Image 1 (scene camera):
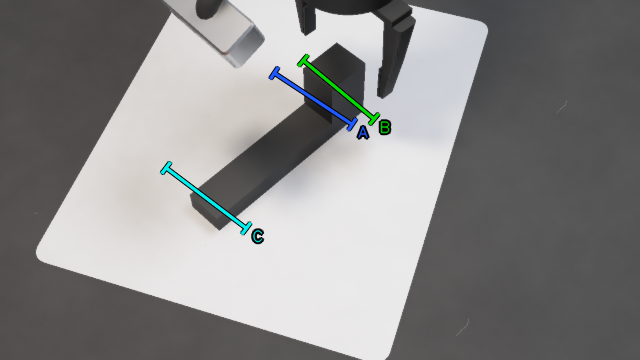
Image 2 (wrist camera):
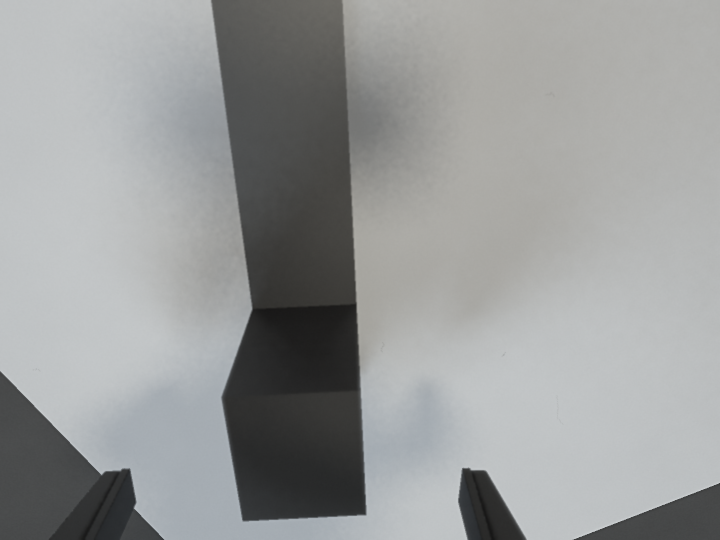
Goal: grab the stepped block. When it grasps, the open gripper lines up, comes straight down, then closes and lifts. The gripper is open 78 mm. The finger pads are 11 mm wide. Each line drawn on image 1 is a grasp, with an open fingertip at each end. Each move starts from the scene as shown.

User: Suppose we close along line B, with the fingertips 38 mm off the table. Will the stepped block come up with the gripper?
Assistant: Yes

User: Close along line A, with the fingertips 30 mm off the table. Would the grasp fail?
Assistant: No
